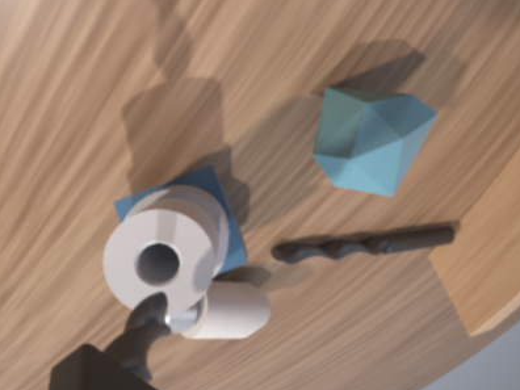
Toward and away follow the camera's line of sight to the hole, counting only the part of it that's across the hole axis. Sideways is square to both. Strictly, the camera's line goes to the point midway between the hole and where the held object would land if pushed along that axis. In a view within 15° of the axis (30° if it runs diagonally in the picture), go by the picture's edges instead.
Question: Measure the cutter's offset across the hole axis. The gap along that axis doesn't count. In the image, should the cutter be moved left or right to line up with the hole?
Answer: Left

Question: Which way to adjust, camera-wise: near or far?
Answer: Near.
